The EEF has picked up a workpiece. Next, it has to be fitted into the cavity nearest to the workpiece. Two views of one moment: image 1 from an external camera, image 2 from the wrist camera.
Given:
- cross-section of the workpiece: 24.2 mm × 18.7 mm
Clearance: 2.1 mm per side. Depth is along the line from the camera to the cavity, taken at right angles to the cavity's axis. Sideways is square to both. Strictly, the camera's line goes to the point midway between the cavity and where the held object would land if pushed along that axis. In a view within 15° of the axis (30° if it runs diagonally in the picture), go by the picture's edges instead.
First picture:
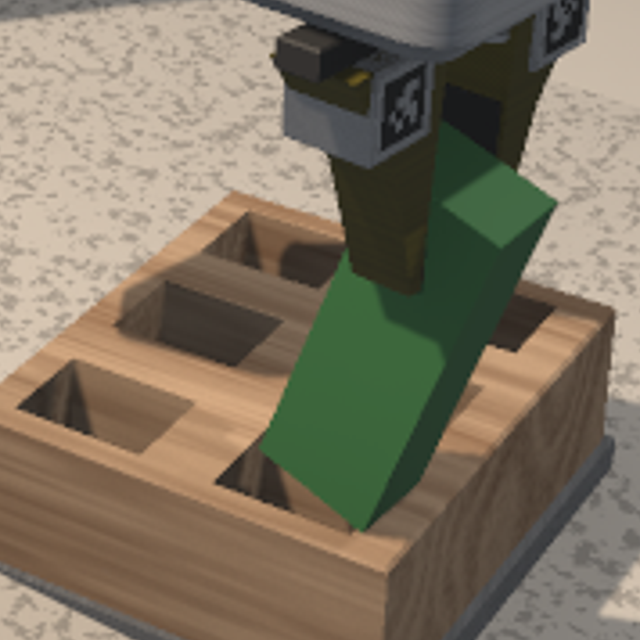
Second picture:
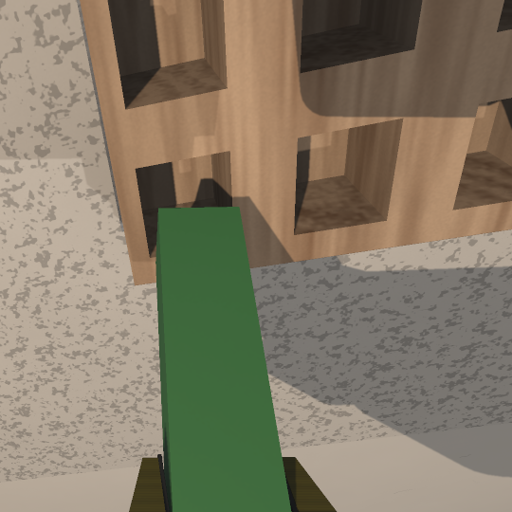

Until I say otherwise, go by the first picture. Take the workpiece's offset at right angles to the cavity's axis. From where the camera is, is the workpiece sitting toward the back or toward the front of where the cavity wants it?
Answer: front
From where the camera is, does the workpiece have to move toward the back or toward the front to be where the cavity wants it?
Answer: back
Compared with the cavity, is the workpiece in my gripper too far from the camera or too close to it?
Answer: It's too close to the camera.
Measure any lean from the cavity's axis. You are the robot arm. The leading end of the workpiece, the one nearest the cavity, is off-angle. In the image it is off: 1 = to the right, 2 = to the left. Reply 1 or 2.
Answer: 2
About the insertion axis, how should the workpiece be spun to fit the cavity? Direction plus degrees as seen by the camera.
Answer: CCW 7°
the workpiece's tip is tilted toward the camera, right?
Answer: no
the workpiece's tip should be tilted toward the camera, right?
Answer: yes
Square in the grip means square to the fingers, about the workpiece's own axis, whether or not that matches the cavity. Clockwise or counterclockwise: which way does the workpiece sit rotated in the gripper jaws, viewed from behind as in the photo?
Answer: Counterclockwise
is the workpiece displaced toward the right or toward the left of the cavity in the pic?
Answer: toward the right
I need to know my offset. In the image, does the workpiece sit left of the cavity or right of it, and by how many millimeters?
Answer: Right of it, 5.4 mm
